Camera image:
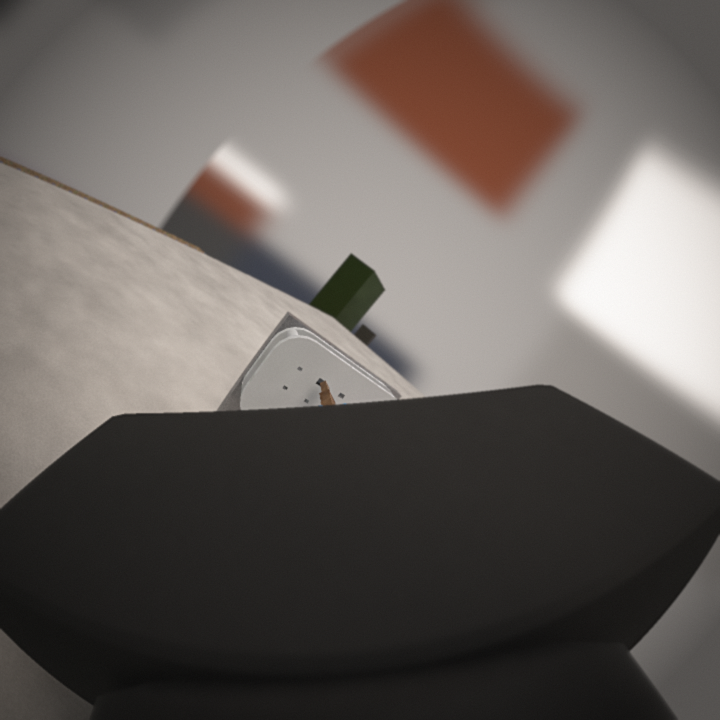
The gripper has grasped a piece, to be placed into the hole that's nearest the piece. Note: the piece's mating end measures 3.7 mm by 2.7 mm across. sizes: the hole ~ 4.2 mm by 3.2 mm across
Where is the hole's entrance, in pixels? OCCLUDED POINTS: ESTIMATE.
(321, 382)
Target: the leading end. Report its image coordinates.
(324, 385)
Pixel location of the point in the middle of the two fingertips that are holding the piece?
(333, 417)
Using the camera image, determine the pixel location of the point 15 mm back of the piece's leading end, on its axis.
(327, 400)
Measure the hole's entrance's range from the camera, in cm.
14.5 cm
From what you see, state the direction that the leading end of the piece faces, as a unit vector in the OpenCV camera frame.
[-0.18, -0.33, 0.93]
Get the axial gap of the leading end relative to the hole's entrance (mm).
5.7 mm
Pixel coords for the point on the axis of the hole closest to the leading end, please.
(323, 388)
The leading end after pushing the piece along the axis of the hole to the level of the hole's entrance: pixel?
(322, 379)
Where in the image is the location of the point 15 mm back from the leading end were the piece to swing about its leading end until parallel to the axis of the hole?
(331, 402)
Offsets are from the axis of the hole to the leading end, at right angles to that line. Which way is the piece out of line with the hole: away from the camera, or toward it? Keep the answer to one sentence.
It is out of line toward the camera.
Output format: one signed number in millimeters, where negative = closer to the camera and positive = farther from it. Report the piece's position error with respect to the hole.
-1.5
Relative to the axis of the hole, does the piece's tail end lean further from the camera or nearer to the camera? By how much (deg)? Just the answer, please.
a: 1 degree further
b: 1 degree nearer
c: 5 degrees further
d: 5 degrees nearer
d
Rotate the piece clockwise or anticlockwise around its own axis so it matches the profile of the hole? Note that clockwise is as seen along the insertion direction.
Anticlockwise
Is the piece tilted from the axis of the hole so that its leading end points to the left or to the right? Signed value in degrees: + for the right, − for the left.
5
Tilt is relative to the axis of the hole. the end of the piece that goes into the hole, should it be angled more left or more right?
left
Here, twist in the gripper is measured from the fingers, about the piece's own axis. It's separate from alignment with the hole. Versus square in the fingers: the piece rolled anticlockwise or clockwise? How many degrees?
Unclear from this view: somewhere between 5 degrees clockwise and 27 degrees anticlockwise. A closer look or another angle would help.
